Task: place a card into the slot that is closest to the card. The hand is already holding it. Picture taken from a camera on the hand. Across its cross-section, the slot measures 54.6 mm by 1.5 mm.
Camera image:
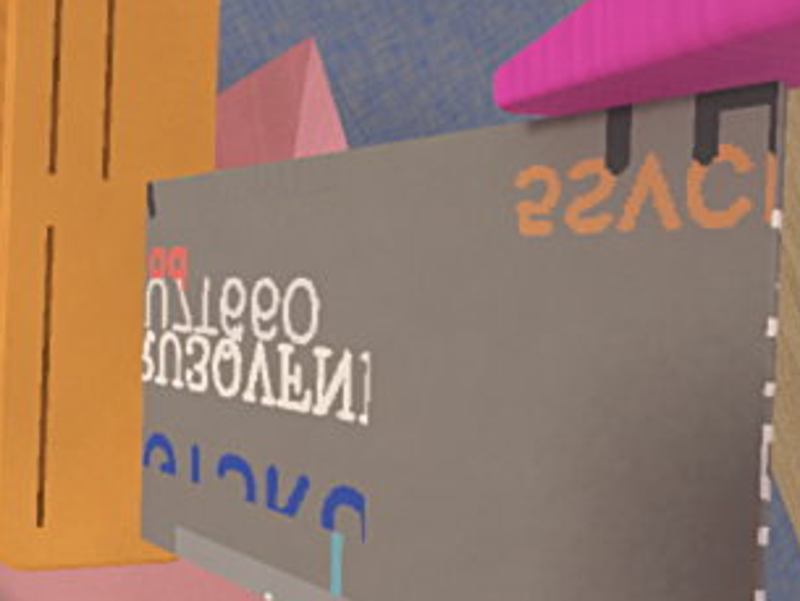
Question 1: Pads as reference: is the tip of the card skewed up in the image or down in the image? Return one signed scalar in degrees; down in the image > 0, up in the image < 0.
-3
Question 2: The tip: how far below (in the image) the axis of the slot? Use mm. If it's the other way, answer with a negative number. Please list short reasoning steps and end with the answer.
Tip at (145, 361), slot at (45, 376)
Gap along the axis ≈ 32.2 mm
Pushed straight in, it lands at (53, 355)
Its miss has a component of 21.1 px up in the image
Scale that way ≈ 5.52 px/mm
Offset = 21.1 / 5.52 = 3.8 mm
=> -3.8
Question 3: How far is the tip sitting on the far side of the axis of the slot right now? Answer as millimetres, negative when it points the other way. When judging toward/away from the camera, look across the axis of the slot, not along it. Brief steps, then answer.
Tip at (145, 361), slot at (45, 376)
Gap along the axis ≈ 32.2 mm
Pushed straight in, it lands at (53, 355)
Its miss has a component of 6.4 px away from the camera
Scale that way ≈ 4.98 px/mm
Offset = 6.4 / 4.98 = 1.3 mm
=> +1.3
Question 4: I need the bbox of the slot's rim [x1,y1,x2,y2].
[36, 230, 54, 522]
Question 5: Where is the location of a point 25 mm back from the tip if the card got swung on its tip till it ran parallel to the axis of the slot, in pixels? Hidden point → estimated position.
(246, 367)
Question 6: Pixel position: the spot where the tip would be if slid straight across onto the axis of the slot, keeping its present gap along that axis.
(136, 386)
